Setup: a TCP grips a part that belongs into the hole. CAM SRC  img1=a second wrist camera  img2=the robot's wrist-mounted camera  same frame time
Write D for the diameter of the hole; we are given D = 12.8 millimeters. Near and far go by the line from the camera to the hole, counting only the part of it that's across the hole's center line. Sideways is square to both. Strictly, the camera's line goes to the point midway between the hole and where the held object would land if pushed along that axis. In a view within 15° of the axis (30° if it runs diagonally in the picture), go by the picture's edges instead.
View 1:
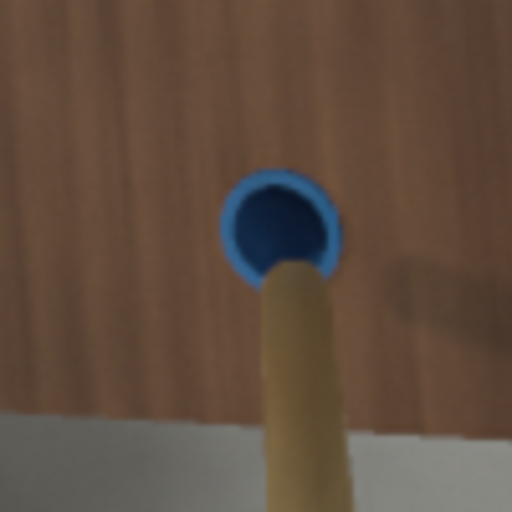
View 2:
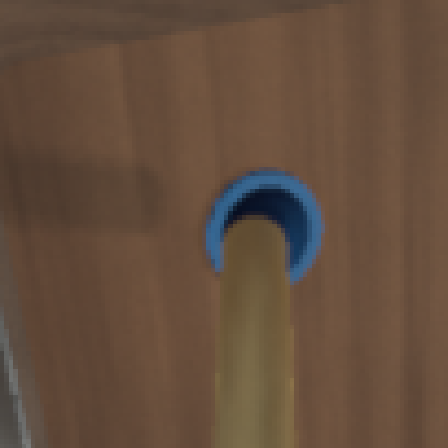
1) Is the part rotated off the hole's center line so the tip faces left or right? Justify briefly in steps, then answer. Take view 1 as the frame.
Tip at (294, 294)
30 mm back along its center line: (304, 425)
If it were straight, that would be at (228, 419)
The difference has a component of 69.4 px right
At about 9.77 px/mm, that's 69.4 / 9.77 = 7.1 mm
Its rear end leans asin(7.1 / 30) = 14° that way, so its tip points left
=> Left
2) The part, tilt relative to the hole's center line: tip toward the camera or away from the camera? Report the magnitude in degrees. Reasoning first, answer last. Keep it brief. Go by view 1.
Tip at (294, 294)
30 mm back along its center line: (304, 425)
If it were straight, that would be at (228, 419)
The difference has a component of 33.6 px toward the camera
At about 8.73 px/mm, that's 33.6 / 8.73 = 3.8 mm
Its rear end leans asin(3.8 / 30) = 7° that way, so its tip points away from the camera
=> Away, 7°
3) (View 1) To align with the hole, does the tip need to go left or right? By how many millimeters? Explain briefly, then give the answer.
Tip at (294, 294), hole at (279, 233)
Gap along the axis ≈ 11.2 mm
Pushed straight in, it lands at (315, 256)
Its miss has a component of 41.9 px right
Scale that way ≈ 7.88 px/mm
Offset = 41.9 / 7.88 = 5.3 mm
=> Left, 5.3 mm
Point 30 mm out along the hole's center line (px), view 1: (215, 341)
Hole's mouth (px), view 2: (265, 235)
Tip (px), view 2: (254, 250)
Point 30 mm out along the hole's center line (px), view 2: (332, 322)
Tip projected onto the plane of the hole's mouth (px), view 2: (232, 220)
